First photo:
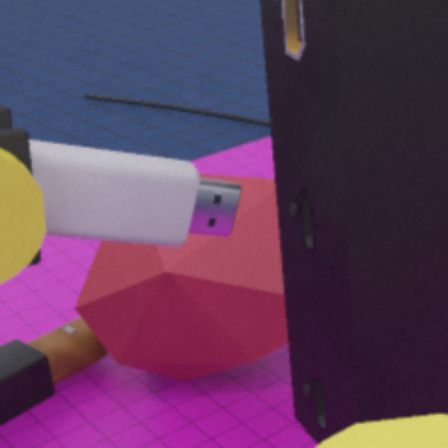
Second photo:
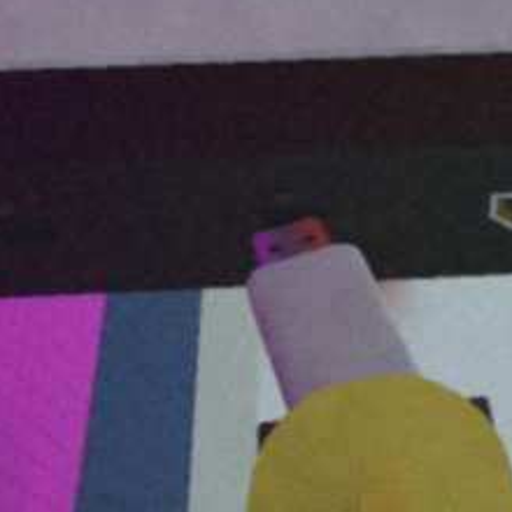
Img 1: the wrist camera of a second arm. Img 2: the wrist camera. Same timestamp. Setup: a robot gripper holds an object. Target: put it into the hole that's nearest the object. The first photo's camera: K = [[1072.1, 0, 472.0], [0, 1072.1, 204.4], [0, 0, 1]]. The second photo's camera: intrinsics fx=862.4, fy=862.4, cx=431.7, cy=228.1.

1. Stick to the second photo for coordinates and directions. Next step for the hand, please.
Tilt the object's tail end 18° left and 9° away from the camera, pivoting on its tip. Move the object 7 mm away from the camera. Then slide it straight in.
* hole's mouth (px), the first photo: [307, 220]
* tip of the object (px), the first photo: [234, 210]
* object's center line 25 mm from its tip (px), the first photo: [54, 189]
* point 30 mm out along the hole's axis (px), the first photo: [98, 276]
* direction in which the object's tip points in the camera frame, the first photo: [0.83, 0.11, 0.54]
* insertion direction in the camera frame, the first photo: [0.83, -0.24, 0.50]
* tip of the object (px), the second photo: [285, 232]
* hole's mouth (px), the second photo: [288, 220]
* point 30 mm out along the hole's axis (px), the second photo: [272, 450]
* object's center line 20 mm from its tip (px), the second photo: [344, 369]
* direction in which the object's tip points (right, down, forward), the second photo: [-0.38, -0.62, 0.68]
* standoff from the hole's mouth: 8 mm
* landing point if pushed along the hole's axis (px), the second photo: [289, 178]
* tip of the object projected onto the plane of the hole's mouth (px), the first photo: [285, 196]
